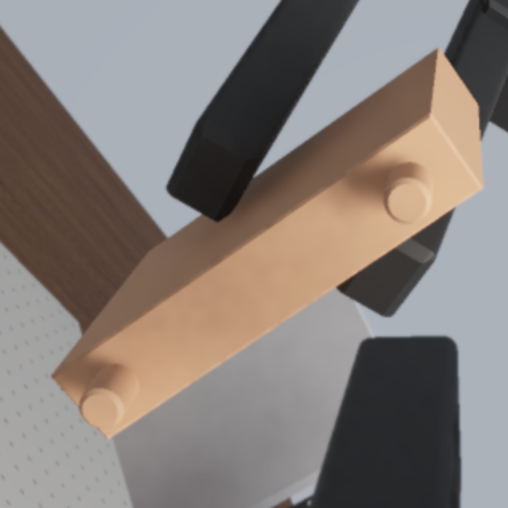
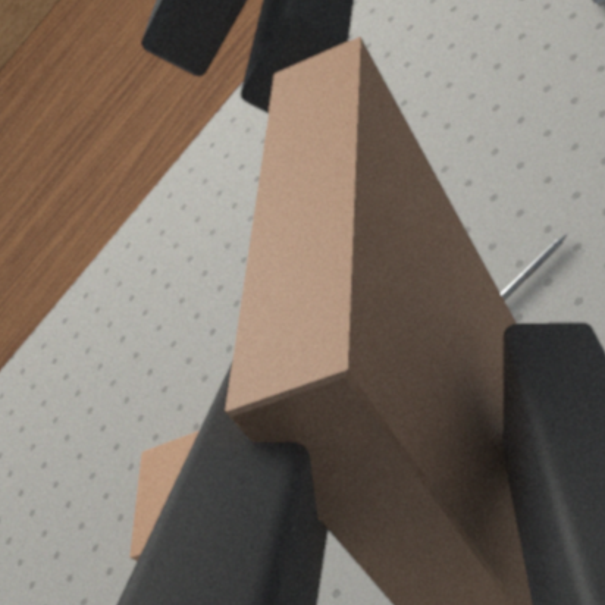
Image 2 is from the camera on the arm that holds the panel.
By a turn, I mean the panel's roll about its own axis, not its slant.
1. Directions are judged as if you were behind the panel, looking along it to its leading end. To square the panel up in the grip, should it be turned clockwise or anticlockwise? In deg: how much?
Clockwise, 24°
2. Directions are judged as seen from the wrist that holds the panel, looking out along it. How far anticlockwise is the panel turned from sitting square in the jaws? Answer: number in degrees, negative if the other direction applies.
24
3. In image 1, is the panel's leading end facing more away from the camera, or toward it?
Toward
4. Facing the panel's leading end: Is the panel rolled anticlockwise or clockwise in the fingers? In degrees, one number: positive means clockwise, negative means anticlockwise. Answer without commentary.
24
